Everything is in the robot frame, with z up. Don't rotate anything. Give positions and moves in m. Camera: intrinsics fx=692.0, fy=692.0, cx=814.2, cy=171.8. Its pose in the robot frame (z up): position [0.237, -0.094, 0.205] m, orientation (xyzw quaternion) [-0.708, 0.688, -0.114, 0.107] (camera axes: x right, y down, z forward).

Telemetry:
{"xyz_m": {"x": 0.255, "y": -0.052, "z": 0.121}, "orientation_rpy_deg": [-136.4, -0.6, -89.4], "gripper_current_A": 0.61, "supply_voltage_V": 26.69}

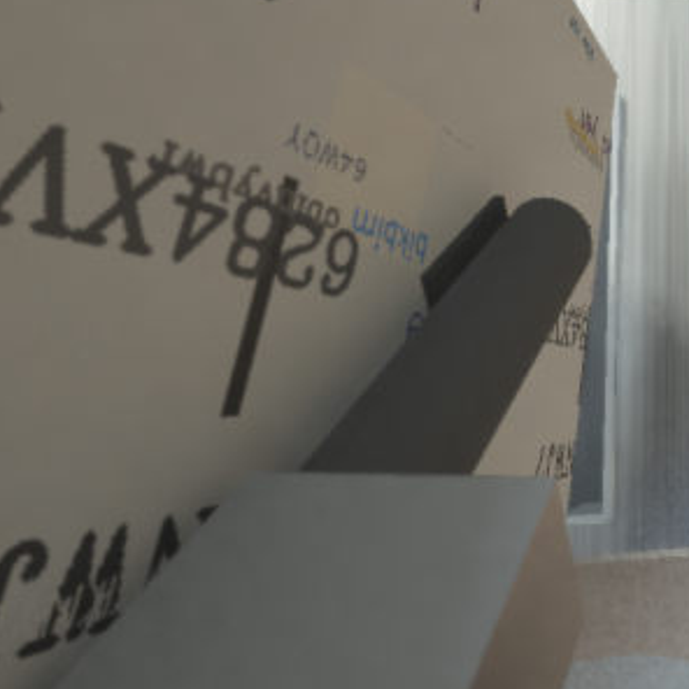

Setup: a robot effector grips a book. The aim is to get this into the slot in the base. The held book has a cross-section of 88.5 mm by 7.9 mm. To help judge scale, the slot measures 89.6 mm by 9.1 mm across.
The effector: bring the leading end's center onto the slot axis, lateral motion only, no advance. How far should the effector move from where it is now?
{"x": 0.007, "y": 0.006, "z": 0.000}

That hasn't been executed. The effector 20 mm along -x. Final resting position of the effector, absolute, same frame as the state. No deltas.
{"x": 0.235, "y": -0.052, "z": 0.121}
